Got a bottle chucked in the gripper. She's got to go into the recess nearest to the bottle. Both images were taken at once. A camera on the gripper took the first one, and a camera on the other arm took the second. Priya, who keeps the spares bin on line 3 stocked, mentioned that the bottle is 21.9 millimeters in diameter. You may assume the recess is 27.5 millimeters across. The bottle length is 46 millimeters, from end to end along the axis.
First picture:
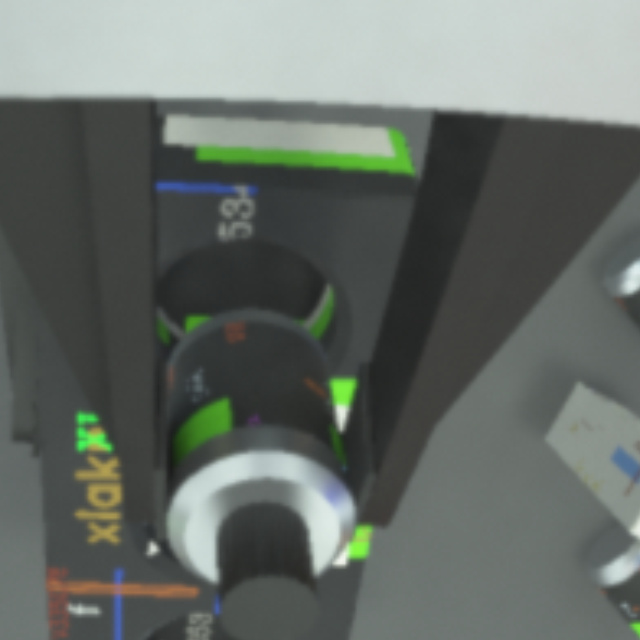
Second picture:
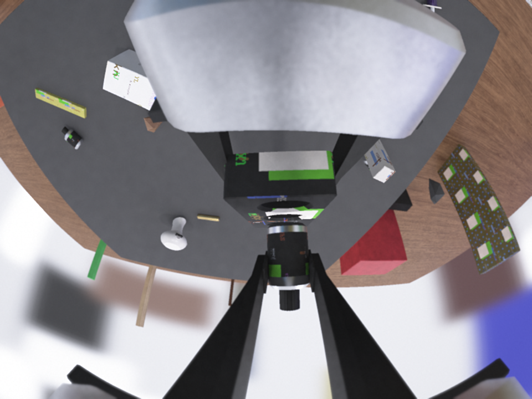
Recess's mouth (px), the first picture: (242, 329)
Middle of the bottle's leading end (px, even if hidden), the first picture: (247, 369)
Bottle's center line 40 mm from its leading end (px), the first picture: (265, 574)
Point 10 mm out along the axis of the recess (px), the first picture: (244, 370)
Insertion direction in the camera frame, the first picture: [0.01, -0.66, 0.75]
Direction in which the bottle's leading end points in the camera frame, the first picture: [-0.02, -0.64, 0.77]
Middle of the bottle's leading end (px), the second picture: (286, 224)
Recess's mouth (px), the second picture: (285, 207)
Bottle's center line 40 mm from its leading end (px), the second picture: (289, 298)
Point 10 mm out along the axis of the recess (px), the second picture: (286, 225)
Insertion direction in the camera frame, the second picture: [-0.01, -0.97, 0.24]
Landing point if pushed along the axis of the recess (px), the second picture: (286, 207)
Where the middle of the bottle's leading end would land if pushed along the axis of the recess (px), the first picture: (245, 329)
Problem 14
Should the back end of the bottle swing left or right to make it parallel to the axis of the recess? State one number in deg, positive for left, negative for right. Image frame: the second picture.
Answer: 1.2
